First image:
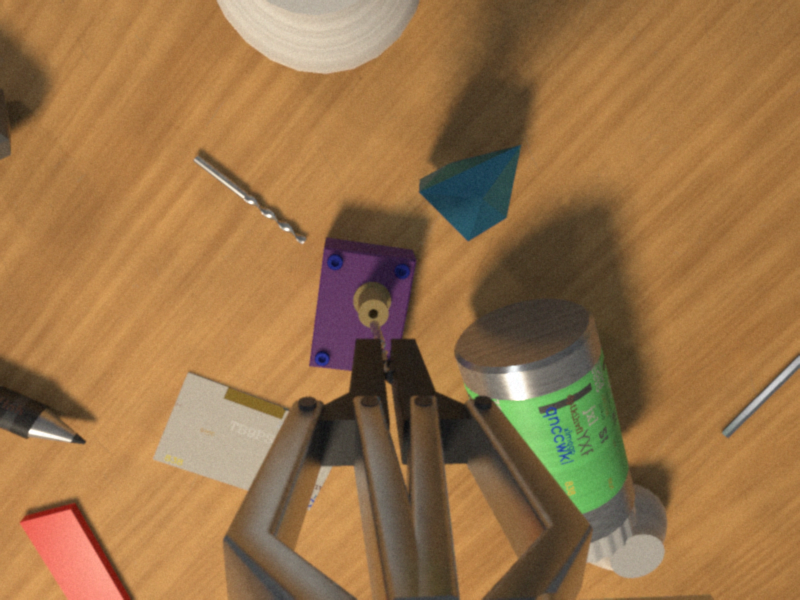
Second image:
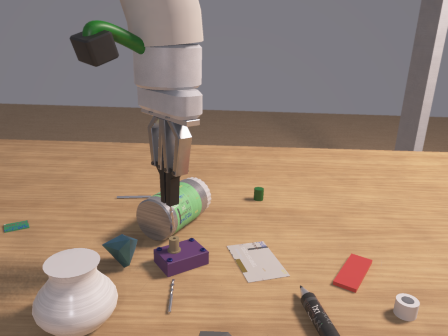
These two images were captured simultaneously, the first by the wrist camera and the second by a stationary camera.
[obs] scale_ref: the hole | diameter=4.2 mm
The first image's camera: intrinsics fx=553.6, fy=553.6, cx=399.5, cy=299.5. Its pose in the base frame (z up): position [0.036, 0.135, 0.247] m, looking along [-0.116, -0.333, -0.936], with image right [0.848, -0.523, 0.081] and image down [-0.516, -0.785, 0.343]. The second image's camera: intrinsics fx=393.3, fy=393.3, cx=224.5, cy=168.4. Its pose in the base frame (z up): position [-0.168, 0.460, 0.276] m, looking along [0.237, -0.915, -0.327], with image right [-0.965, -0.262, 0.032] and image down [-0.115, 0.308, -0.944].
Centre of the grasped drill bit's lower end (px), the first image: [374, 324]
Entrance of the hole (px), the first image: [373, 313]
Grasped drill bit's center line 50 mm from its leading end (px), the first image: [387, 370]
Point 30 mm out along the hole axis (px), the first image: [376, 344]
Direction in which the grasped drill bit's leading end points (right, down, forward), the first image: [-0.13, -0.23, 0.96]
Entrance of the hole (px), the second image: [174, 238]
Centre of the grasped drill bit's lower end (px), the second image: [174, 230]
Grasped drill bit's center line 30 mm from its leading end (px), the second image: [170, 208]
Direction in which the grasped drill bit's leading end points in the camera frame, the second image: [0.08, 0.93, 0.37]
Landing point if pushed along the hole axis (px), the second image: [174, 238]
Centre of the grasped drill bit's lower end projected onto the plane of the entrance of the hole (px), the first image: [373, 314]
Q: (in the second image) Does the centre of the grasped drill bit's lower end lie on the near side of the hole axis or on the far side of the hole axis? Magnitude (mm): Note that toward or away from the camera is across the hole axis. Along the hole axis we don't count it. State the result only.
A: 0.0 mm
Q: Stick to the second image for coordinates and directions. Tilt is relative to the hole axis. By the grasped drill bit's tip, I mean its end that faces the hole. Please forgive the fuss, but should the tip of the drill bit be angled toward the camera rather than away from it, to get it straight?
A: Yes
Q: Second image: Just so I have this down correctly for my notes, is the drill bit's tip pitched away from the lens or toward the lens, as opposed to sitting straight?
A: Away
